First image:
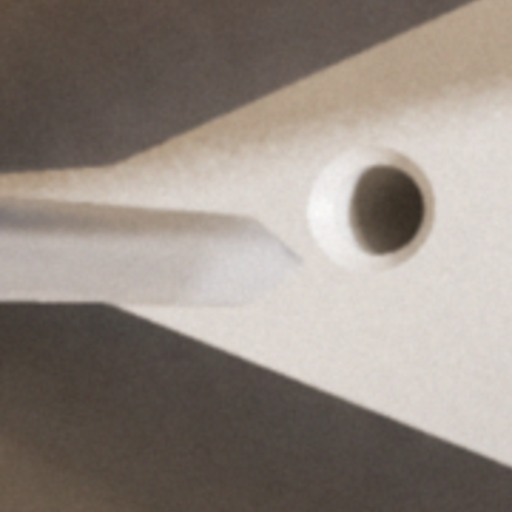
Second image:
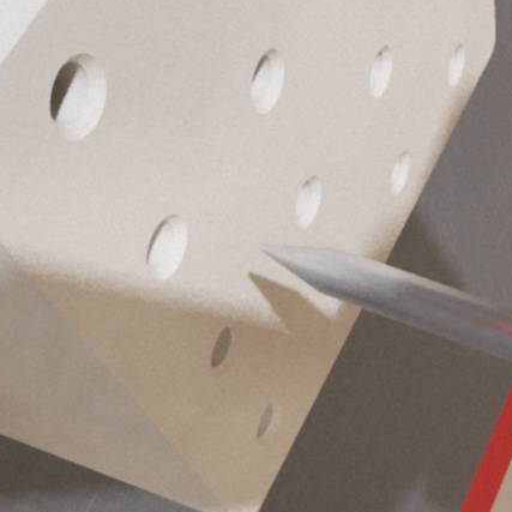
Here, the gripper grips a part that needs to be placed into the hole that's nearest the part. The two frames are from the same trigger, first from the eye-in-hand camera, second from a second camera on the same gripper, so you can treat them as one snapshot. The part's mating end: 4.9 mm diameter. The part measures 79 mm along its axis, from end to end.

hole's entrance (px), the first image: [371, 209]
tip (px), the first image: [298, 263]
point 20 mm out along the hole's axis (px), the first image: [210, 194]
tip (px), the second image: [263, 247]
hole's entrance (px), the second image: [167, 248]
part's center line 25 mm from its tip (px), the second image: [491, 327]
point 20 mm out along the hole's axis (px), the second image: [344, 310]
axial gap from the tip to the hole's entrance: 9.6 mm
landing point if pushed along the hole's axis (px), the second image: [179, 218]
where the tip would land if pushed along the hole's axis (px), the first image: [370, 267]
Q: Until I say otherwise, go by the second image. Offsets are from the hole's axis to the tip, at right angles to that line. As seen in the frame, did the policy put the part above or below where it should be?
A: Above
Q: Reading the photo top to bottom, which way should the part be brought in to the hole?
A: Toward the bottom
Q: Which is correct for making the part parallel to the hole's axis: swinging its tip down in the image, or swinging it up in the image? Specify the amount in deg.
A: 0 degrees
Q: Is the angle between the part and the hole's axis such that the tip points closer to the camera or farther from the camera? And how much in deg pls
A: closer, 1 degree
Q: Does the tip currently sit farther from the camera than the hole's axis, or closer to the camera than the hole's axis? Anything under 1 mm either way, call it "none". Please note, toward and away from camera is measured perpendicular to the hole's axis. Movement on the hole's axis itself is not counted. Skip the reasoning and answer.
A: none
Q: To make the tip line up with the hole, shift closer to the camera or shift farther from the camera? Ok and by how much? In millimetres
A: closer, 0.6 mm
